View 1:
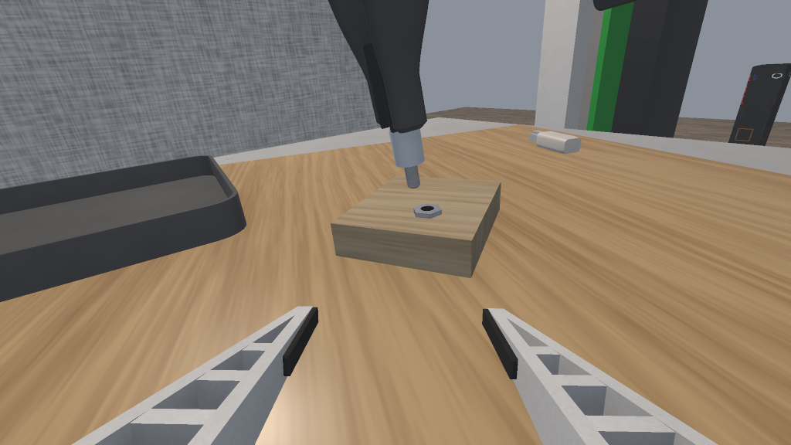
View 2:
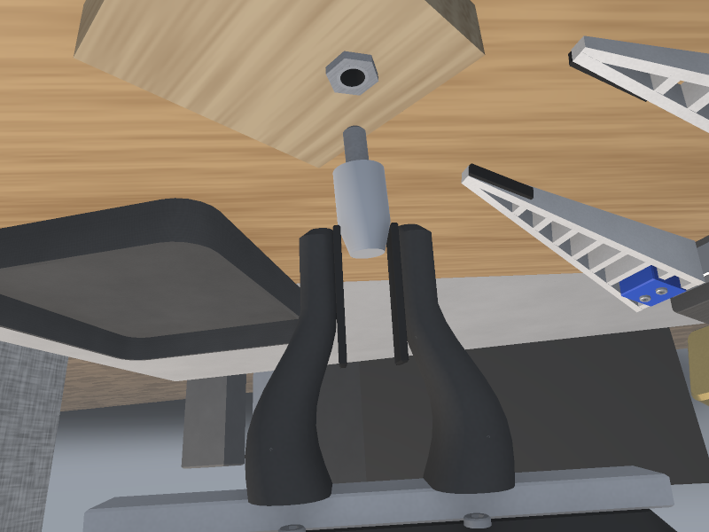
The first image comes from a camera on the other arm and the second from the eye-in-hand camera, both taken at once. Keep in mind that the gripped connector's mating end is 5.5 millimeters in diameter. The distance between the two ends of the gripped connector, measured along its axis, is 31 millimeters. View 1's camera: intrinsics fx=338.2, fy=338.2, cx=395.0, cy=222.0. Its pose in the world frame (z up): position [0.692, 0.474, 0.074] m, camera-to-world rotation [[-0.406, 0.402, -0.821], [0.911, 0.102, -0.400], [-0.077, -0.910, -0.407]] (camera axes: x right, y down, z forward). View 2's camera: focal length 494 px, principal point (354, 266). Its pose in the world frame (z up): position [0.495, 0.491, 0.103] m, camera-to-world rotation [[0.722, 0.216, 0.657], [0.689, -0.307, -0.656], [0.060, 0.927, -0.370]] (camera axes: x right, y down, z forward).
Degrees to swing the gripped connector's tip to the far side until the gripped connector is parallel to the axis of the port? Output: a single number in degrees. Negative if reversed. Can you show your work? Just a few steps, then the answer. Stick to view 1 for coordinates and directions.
Tip at (414, 186)
20 mm back along its center line: (406, 140)
If it were straight, that would be at (411, 138)
The difference has a component of 0.8 px to the near side
At about 0.48 px/mm, that's 0.8 / 0.48 = 1.7 mm
Its back end leans asin(1.7 / 20) = 5° that way, so its tip points to the far side
Answer: -5
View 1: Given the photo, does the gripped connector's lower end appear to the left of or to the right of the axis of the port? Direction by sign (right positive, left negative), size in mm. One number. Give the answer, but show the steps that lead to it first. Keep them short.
Tip at (414, 186), port at (427, 208)
Gap along the axis ≈ 10.9 mm
Pushed straight in, it lands at (415, 210)
Its miss has a component of 11.8 px left
Scale that way ≈ 2.31 px/mm
Offset = 11.8 / 2.31 = 5.1 mm
Answer: -5.1
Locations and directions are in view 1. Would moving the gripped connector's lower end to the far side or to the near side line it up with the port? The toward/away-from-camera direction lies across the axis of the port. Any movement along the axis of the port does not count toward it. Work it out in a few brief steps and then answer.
View 1: tip at (414, 186), port at (427, 208)
View 2: tip at (353, 129), port at (352, 77)
Let g be the gap along the axis, d the offset away from view 1's camera, and s the offset to the right in view 1
s ≈ -5.1 mm
In view 1 it looks 9.4 mm out along the axis: 0.93 g + 0.37 d + 0.01 s = 9.4
In view 2 it looks -0.6 mm across the axis (right is positive): -0.9 d + 0.43 s = -0.6
Solving: g = 10.9 mm, d = -1.8 mm
Answer: Far side
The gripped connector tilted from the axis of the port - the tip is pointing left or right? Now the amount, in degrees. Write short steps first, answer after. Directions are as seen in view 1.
Tip at (414, 186)
20 mm back along its center line: (406, 140)
If it were straight, that would be at (411, 138)
The difference has a component of 5.3 px left
At about 2.54 px/mm, that's 5.3 / 2.54 = 2.1 mm
Its back end leans asin(2.1 / 20) = 6° that way, so its tip points right
Answer: 6° right
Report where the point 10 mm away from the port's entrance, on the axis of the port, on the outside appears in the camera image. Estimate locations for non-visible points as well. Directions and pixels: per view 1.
(426, 186)
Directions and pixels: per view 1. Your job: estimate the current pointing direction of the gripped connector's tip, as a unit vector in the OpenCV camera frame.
[0.18, 0.86, 0.47]
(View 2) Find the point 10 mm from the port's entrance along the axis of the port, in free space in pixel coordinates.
(355, 111)
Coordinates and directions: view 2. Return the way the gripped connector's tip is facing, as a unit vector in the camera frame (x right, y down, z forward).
[-0.10, -0.96, 0.25]
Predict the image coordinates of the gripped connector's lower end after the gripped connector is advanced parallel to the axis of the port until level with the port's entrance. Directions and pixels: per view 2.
(351, 93)
